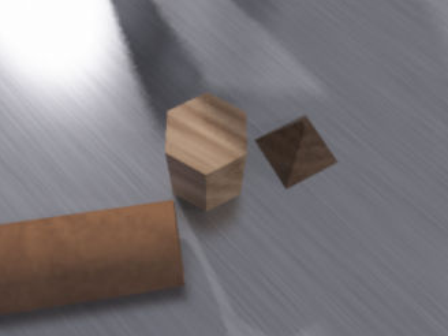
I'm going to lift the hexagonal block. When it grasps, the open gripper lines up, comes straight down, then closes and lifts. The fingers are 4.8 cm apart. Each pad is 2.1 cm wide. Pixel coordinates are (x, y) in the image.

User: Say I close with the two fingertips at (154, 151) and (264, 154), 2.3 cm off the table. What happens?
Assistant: It's held firmly, and lifts cleanly.
